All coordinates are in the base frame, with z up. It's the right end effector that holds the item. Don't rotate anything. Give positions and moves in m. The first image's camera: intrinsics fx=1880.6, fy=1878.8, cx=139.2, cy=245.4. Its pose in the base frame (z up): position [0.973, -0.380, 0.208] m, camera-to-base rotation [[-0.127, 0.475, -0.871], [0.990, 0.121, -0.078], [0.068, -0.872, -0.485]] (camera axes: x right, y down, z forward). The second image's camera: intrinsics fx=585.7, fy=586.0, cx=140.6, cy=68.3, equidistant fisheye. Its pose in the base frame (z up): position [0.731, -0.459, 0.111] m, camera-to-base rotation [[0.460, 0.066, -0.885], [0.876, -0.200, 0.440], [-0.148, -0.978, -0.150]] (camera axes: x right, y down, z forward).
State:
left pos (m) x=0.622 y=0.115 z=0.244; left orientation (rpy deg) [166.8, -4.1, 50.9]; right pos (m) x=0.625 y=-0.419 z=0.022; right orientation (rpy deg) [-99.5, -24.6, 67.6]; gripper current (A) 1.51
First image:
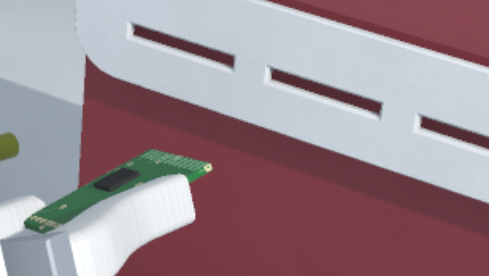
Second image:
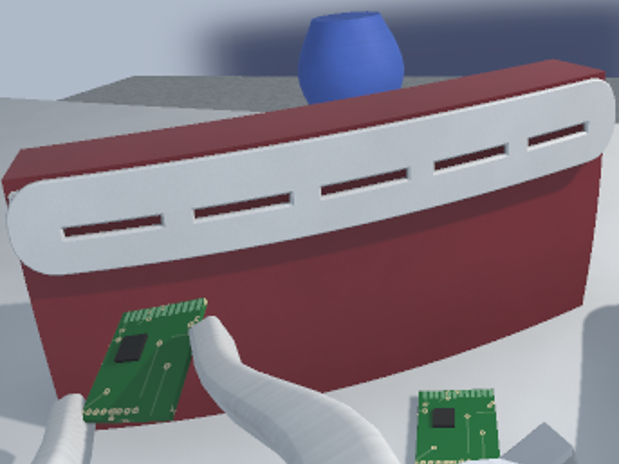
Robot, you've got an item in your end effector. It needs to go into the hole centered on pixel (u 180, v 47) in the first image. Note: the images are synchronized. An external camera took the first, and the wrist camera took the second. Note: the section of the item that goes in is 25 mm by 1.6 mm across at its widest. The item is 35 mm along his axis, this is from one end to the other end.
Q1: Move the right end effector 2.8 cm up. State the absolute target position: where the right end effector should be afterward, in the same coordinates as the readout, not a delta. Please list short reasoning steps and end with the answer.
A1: Now at x=0.625 y=-0.419 z=0.022
Move by x=0.000 y=0.000 z=0.028
x: 0.625 + 0.000 = 0.625
y: -0.419 + 0.000 = -0.419
z: 0.022 + 0.028 = 0.050
Answer: x=0.625 y=-0.419 z=0.050
